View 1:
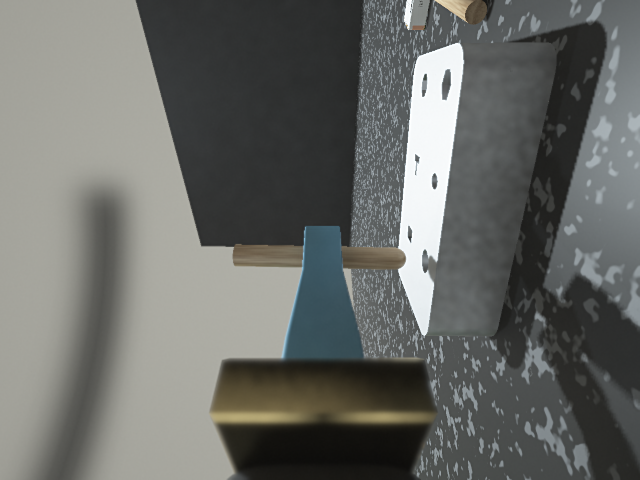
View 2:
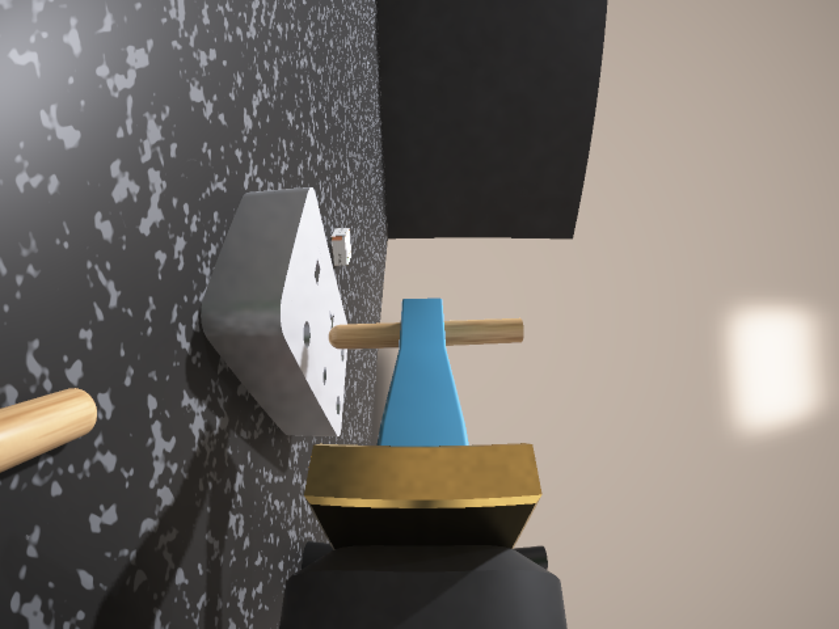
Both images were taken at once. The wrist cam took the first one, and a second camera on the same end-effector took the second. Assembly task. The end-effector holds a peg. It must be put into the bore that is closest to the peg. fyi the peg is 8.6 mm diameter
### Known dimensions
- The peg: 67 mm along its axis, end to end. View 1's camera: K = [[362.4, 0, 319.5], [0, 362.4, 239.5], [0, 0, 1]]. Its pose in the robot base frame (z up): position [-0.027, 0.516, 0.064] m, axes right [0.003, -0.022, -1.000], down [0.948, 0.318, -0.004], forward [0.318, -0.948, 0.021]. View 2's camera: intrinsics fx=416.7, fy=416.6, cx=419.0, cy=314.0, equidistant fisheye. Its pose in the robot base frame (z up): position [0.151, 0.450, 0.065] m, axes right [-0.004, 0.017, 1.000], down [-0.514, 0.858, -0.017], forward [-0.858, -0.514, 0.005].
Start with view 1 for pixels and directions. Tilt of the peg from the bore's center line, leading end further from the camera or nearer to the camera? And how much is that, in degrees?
nearer, 1 degree
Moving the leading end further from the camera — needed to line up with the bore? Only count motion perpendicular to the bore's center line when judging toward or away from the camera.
yes
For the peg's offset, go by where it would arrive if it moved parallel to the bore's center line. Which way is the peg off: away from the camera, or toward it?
toward
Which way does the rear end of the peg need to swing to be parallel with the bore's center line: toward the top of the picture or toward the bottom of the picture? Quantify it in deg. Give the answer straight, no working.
down, 1 degree
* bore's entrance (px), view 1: (424,261)
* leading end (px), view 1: (405,258)
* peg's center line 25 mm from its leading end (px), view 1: (341,257)
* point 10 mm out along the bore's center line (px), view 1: (399,261)
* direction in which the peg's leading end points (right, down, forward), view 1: [1.00, 0.02, -0.04]
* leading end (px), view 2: (328,337)
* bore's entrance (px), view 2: (307,334)
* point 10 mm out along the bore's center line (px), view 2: (334,334)
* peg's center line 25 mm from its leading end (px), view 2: (400,335)
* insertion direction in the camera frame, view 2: [-1.00, 0.02, -0.01]
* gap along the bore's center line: 7.6 mm
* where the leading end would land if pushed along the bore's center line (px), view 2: (307,337)
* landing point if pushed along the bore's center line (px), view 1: (425,259)
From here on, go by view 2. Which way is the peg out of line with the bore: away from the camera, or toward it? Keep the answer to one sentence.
It is out of line away from the camera.
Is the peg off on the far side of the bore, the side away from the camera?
Yes
